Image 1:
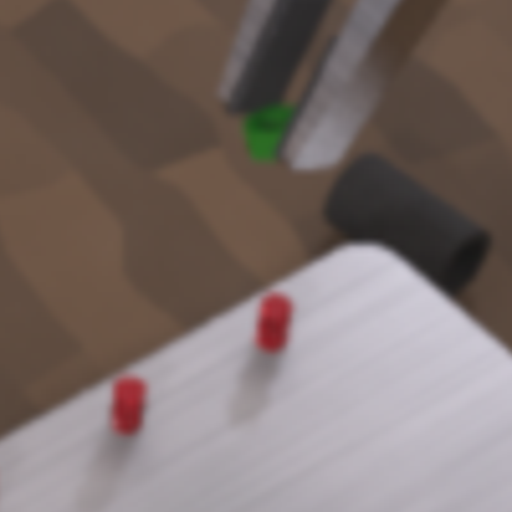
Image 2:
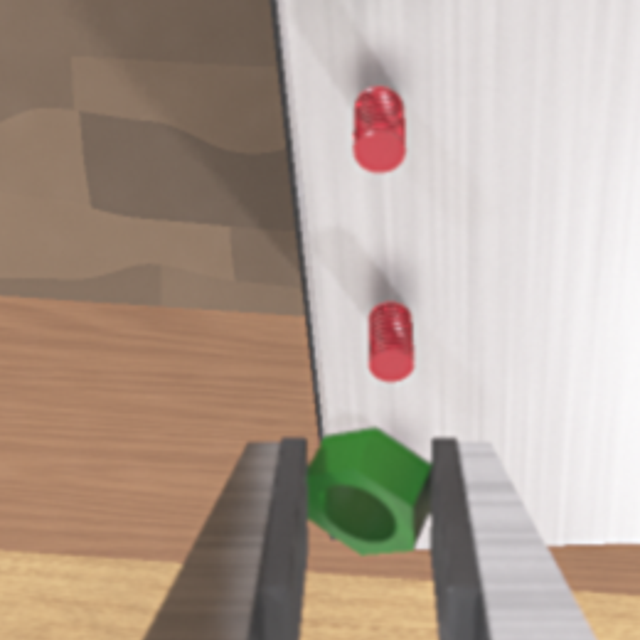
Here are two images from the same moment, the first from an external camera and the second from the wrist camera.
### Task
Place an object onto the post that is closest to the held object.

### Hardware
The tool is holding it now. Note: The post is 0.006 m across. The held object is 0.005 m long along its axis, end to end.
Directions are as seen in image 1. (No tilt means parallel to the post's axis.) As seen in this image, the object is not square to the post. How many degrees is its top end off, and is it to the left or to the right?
15 degrees, to the left
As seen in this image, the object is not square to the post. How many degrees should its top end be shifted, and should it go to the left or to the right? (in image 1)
15 degrees, to the right
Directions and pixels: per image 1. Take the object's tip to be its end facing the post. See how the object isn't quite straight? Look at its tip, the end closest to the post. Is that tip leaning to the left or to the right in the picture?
Right
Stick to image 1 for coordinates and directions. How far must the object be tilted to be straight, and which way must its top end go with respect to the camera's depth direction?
16 degrees, top end toward the camera
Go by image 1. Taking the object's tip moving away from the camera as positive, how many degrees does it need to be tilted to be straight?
16°
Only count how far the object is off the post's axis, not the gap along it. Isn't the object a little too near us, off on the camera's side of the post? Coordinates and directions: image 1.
Yes
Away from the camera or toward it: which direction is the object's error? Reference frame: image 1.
Toward the camera.
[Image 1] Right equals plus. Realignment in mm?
4 mm
